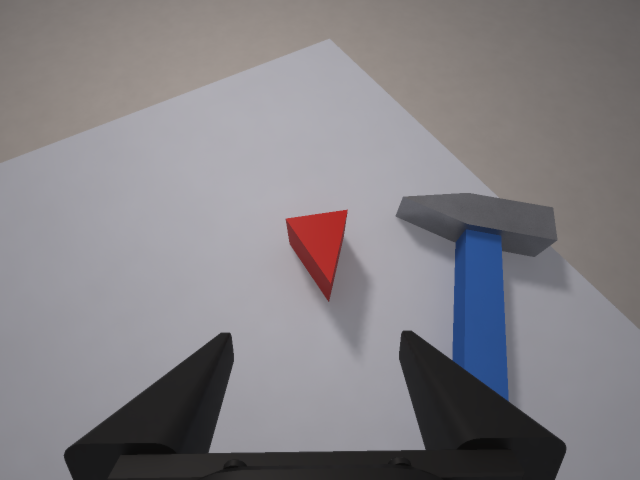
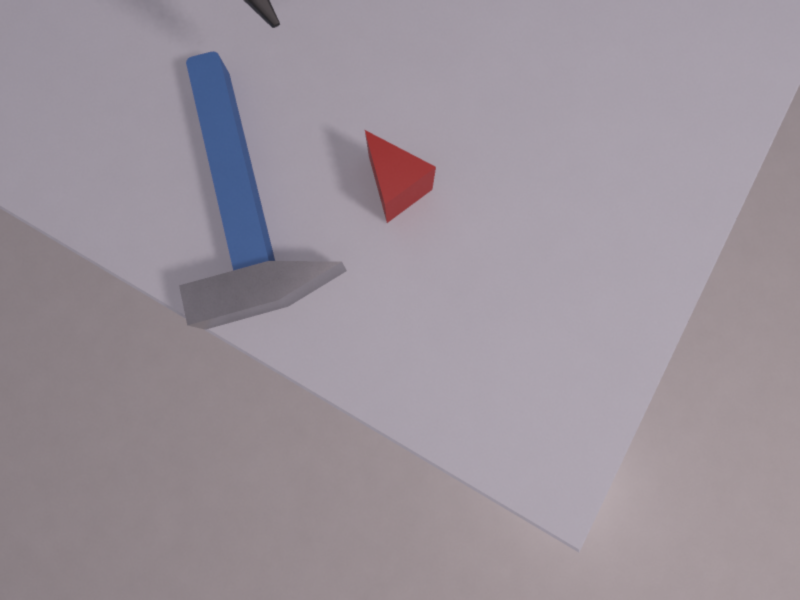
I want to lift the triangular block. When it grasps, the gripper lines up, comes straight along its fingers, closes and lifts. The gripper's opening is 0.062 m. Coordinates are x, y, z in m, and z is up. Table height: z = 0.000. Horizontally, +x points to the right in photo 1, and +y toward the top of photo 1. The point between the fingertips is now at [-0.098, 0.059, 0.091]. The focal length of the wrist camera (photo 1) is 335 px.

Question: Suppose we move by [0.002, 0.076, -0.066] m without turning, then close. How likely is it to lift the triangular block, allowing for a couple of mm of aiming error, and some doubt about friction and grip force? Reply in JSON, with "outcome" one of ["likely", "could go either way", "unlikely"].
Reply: {"outcome": "likely"}

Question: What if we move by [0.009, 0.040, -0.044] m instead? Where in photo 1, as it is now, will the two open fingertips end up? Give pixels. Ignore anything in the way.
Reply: [276, 285] and [391, 284]

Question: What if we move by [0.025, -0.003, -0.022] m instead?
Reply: [302, 364] and [448, 362]

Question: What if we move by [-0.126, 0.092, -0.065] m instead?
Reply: [82, 220] and [175, 220]

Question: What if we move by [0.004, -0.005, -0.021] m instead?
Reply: [251, 367] and [399, 365]

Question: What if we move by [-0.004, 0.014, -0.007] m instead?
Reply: [229, 314] and [381, 312]

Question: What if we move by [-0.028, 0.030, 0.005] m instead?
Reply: [167, 266] and [323, 265]

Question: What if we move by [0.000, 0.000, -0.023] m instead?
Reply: [244, 356] and [388, 354]
